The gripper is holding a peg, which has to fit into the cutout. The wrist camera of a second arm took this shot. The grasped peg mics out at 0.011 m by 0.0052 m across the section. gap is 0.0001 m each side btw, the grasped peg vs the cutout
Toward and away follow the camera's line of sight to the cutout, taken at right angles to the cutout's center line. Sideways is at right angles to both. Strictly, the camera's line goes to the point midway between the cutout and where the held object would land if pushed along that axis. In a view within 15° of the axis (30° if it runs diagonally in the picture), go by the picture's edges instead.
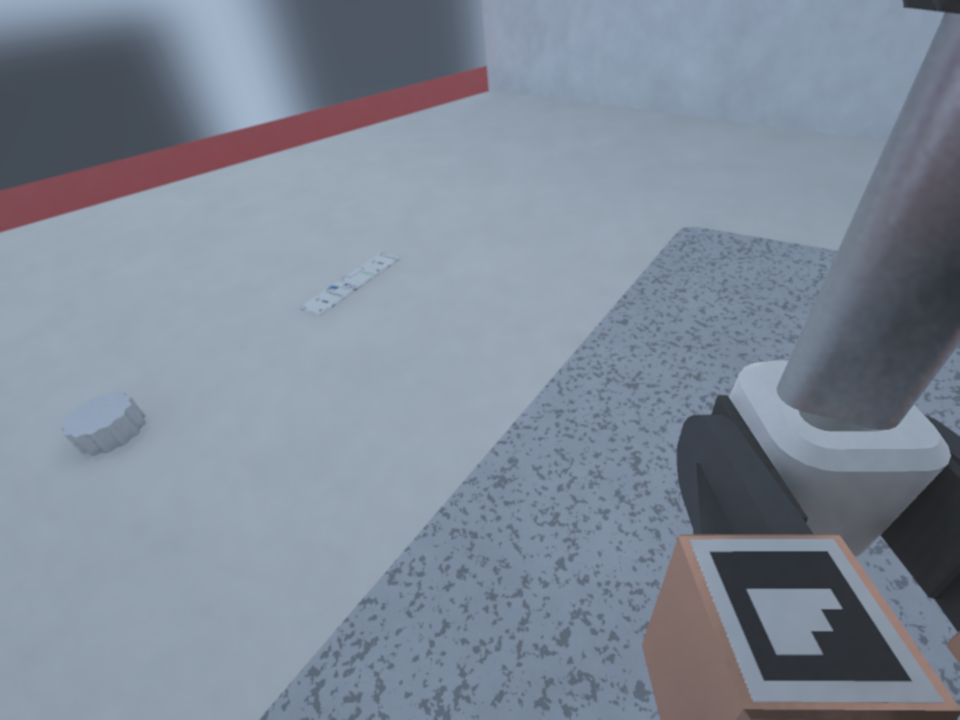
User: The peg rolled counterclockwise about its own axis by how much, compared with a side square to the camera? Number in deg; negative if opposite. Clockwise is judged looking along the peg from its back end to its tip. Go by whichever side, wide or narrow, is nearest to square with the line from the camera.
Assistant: 17

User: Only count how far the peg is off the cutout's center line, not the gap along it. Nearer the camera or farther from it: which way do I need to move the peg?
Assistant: Farther from it.

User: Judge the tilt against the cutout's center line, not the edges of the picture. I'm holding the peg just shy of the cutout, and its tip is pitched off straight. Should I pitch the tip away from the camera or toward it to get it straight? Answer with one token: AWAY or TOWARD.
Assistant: TOWARD

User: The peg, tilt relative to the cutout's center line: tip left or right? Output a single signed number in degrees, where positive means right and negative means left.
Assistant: 1

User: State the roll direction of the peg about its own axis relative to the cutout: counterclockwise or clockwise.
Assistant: Clockwise
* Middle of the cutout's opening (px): [843, 416]
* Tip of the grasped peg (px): [835, 402]
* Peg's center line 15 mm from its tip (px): [907, 281]
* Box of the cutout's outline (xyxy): [798, 401, 890, 431]
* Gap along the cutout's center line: 11.8 mm
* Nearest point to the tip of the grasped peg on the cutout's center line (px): [889, 346]
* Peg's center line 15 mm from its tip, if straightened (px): [915, 274]
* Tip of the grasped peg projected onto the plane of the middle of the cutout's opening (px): [791, 472]
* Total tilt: 6°
